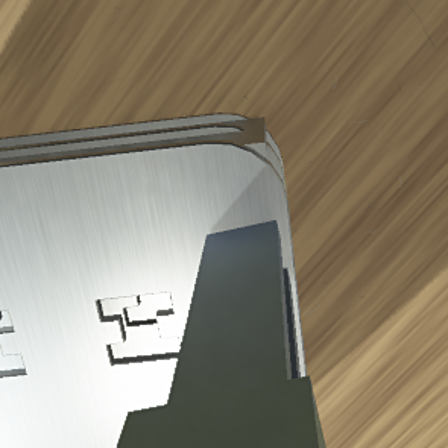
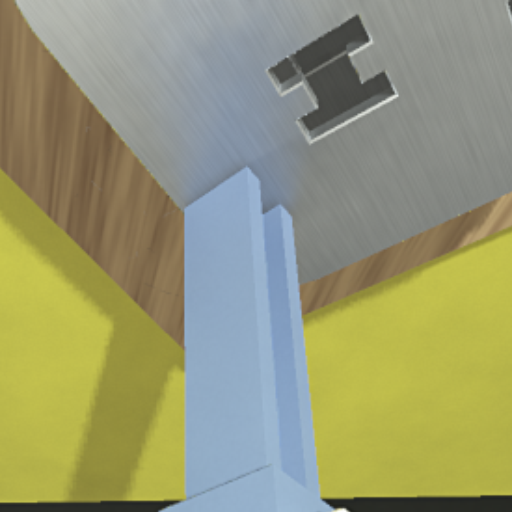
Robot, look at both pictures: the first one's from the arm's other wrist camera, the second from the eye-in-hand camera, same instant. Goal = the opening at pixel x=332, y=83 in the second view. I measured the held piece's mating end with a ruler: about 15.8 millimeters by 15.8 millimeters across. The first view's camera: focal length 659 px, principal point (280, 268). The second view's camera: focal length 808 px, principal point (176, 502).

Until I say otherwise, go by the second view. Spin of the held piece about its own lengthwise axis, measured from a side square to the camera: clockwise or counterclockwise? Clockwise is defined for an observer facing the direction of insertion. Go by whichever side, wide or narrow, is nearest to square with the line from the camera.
Counterclockwise
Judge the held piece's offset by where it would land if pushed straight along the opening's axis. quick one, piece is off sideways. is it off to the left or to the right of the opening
to the left
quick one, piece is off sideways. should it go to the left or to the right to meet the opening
to the right
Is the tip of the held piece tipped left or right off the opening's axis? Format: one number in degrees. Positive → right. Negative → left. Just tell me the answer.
0
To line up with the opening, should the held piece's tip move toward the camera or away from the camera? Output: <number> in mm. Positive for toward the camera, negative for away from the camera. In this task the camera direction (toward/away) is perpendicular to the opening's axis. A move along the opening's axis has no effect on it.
24
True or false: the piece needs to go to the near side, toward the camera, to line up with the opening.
True
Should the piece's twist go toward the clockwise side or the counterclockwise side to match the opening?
clockwise
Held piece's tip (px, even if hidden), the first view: (249, 259)
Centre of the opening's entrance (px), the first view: (139, 329)
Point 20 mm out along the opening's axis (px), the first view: (122, 374)
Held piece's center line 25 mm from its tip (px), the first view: (247, 306)
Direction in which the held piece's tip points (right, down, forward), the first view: [-0.03, -0.38, 0.93]
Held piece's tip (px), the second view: (237, 211)
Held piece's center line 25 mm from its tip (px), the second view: (242, 301)
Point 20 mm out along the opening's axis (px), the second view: (344, 158)
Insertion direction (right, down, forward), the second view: [0.00, -0.87, 0.50]
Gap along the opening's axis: 0 mm
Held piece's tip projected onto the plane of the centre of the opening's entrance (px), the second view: (237, 210)
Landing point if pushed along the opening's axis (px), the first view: (249, 258)
